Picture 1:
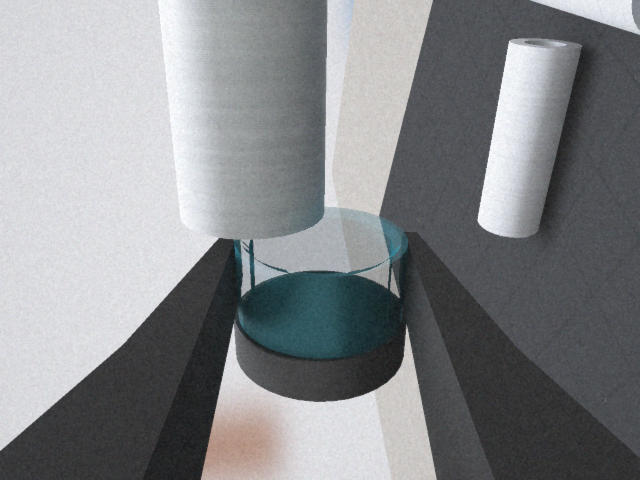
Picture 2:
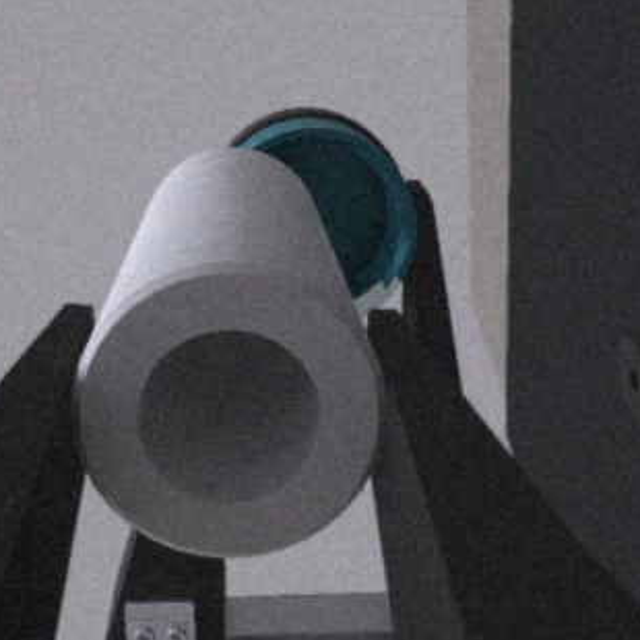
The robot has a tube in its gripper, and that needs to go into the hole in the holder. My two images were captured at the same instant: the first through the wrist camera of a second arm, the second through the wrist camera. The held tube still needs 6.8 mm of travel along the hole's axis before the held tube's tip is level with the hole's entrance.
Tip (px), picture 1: (253, 210)
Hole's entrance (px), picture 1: (321, 236)
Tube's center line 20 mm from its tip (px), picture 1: (250, 137)
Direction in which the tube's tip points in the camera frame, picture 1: [-0.01, 0.91, 0.41]
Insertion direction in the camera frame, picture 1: [-0.01, 0.91, 0.41]
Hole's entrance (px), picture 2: (314, 232)
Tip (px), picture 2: (232, 234)
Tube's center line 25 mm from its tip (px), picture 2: (232, 259)
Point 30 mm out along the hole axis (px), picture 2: (324, 261)
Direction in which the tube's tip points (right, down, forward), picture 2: [-0.03, -0.26, 0.97]
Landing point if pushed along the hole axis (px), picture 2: (232, 228)
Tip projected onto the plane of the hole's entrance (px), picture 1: (254, 234)
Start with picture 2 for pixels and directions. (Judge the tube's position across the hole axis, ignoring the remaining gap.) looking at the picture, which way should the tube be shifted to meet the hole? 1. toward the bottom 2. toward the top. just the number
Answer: 1
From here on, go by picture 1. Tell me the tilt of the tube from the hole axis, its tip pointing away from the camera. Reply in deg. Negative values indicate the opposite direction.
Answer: 0.0
